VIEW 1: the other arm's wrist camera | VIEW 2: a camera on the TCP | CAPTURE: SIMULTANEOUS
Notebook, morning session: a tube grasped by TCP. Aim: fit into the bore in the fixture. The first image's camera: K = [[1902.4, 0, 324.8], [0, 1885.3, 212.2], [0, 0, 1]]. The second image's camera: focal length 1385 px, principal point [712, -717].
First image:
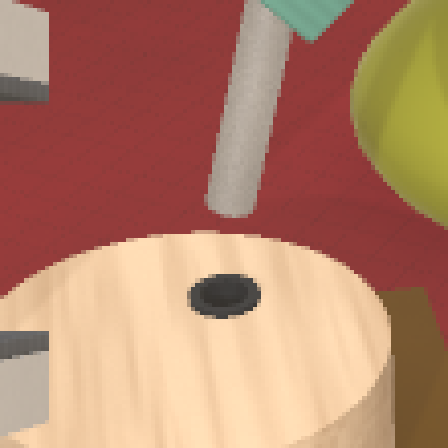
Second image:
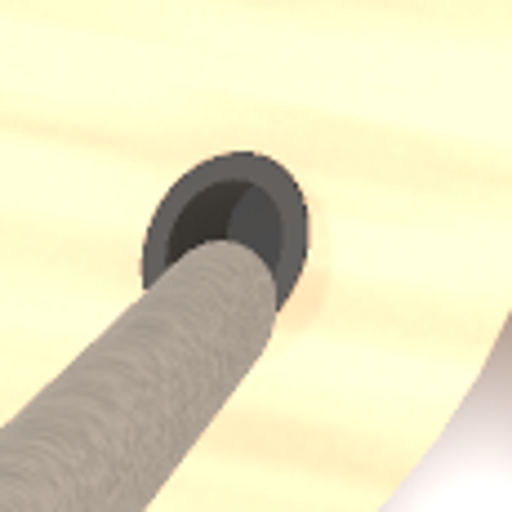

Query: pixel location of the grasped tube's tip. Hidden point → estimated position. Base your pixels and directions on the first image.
[229, 203]
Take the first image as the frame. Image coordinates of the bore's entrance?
[224, 292]
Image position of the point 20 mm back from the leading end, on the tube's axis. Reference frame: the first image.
[251, 101]
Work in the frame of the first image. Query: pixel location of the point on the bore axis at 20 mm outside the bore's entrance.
[215, 191]
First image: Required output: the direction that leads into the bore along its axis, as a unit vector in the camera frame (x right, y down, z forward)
[0.04, 0.86, 0.50]
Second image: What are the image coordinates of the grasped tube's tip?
[214, 313]
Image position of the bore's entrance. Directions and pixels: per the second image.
[224, 246]
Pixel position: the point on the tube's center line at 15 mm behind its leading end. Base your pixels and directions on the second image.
[124, 414]
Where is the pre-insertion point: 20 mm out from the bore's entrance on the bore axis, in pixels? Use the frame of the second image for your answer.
[162, 265]
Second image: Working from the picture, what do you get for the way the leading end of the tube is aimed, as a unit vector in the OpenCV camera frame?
[0.00, 0.32, 0.95]
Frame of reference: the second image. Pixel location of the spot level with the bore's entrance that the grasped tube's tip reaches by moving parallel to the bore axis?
[257, 291]
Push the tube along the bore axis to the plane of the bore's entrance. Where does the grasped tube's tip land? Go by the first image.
[235, 281]
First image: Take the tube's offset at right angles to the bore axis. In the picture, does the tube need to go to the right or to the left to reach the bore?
It needs to go to the left.
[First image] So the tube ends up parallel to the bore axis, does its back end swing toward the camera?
No
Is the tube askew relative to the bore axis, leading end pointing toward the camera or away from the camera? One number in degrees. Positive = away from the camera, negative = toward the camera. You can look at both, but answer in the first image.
2.4
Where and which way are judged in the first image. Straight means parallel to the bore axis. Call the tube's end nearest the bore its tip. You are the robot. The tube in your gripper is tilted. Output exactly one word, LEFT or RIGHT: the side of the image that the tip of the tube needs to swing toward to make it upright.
RIGHT
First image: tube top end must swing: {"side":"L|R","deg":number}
{"side":"L","deg":13.9}
